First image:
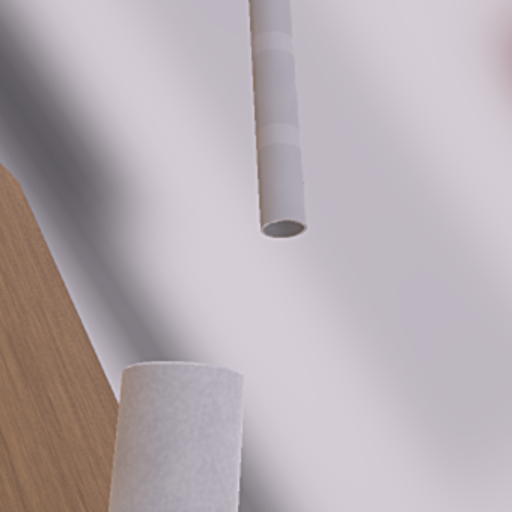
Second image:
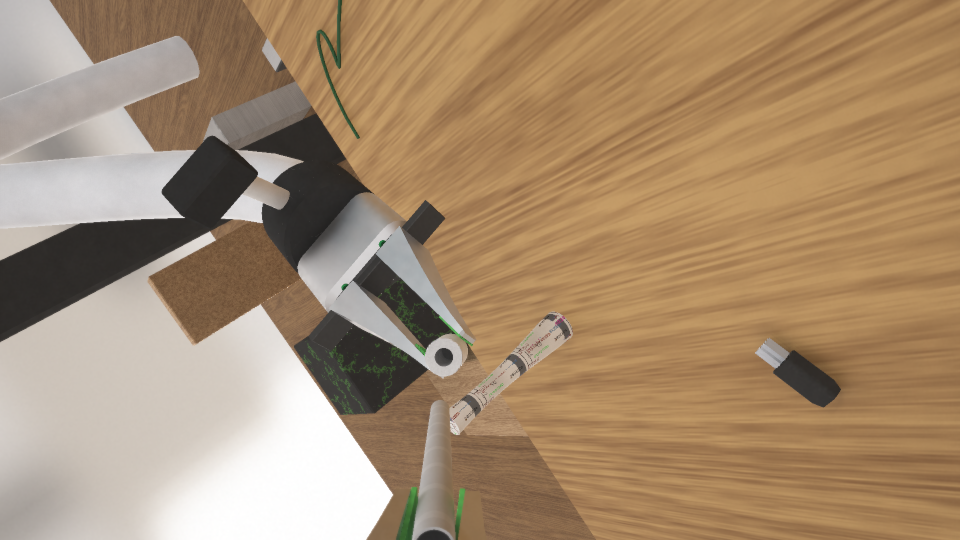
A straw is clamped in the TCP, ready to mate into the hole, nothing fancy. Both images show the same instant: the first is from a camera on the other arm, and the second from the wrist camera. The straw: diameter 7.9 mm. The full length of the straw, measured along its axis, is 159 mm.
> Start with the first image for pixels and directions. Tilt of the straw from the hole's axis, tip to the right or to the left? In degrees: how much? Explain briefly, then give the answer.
Tip at (283, 229)
30 mm back along its center line: (274, 78)
If it were straight, that would be at (289, 72)
The difference has a component of 14.8 px to the left
At about 5.48 px/mm, that's 14.8 / 5.48 = 2.7 mm
Its back end leans asin(2.7 / 30) = 5° that way, so its tip points to the right
Final answer: Right, 5 deg
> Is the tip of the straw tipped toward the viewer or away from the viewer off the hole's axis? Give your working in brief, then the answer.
Tip at (283, 229)
30 mm back along its center line: (274, 78)
If it were straight, that would be at (289, 72)
The difference has a component of 5.7 px away from the viewer
At about 2.6 px/mm, that's 5.7 / 2.6 = 2.2 mm
Its back end leans asin(2.2 / 30) = 4° that way, so its tip points toward the viewer
Final answer: Toward
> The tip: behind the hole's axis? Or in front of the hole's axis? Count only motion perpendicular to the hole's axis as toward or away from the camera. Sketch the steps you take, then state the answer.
Tip at (283, 229), hole at (184, 373)
Gap along the axis ≈ 27.5 mm
Pushed straight in, it lands at (277, 392)
Its miss has a component of 14.8 px away from the viewer
Scale that way ≈ 1.16 px/mm
Offset = 14.8 / 1.16 = 12.8 mm
Final answer: Behind
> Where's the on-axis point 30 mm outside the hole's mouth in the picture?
(198, 183)
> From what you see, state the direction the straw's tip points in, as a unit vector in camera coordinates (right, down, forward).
[0.06, 0.90, -0.44]
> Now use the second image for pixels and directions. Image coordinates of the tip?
(440, 409)
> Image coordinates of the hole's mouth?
(443, 357)
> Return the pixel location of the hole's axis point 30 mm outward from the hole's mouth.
(435, 364)
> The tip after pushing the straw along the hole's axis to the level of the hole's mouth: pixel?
(447, 398)
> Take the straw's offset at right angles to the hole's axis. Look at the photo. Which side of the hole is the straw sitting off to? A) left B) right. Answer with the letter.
B
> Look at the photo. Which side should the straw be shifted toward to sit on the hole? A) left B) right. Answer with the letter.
A
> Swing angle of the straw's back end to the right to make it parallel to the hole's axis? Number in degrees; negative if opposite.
-6
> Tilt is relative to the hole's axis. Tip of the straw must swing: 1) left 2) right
2
